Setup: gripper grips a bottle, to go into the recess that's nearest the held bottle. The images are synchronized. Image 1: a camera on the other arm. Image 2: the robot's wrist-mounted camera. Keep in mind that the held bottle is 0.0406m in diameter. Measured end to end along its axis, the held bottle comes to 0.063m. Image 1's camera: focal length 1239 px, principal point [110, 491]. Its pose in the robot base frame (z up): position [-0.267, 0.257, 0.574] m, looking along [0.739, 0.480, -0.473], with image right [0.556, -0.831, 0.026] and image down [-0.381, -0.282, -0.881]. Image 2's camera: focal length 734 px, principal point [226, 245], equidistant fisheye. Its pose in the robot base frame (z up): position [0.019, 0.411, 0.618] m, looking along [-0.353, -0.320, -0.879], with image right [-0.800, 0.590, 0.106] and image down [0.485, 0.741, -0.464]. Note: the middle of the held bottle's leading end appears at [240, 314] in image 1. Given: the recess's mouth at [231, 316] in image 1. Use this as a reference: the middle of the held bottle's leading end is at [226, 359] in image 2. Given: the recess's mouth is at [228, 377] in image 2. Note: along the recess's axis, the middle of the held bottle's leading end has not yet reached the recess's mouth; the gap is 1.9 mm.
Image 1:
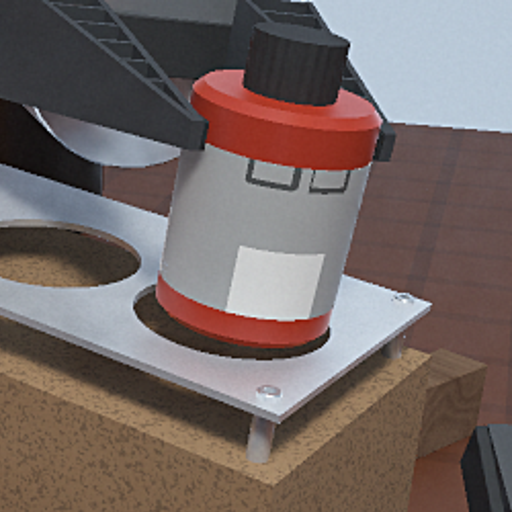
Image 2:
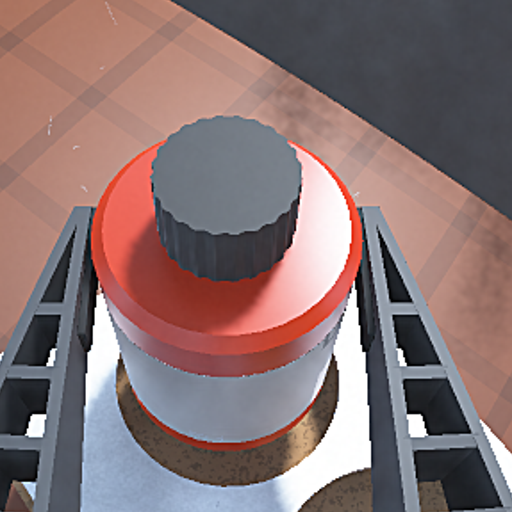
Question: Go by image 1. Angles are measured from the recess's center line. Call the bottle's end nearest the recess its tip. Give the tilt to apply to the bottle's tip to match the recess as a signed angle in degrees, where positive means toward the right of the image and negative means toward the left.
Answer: +2°
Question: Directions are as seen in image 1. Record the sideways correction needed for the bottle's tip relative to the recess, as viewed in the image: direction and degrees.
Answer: Right, 2°
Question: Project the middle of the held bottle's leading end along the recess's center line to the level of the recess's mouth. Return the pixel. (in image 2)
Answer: [226, 363]
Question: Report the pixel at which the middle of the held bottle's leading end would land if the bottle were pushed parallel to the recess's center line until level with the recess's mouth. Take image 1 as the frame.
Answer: [239, 321]
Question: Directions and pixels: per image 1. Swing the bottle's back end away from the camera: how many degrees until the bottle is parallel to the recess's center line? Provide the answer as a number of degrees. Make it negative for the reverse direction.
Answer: -1
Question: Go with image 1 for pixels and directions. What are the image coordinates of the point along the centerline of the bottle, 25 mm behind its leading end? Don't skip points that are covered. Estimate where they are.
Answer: [263, 209]
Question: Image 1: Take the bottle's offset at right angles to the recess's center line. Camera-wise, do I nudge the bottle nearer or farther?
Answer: farther
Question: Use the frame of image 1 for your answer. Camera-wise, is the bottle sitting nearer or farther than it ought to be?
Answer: nearer
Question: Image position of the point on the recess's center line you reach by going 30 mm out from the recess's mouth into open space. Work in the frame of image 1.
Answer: [253, 191]
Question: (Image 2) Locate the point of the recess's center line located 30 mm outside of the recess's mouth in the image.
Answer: [237, 311]
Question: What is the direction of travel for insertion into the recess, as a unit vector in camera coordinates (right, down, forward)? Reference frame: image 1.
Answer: [-0.11, 0.85, 0.52]
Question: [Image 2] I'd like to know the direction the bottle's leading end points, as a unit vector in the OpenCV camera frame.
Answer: [0.00, 0.54, 0.84]
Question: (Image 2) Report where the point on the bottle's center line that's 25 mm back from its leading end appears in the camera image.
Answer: [226, 303]
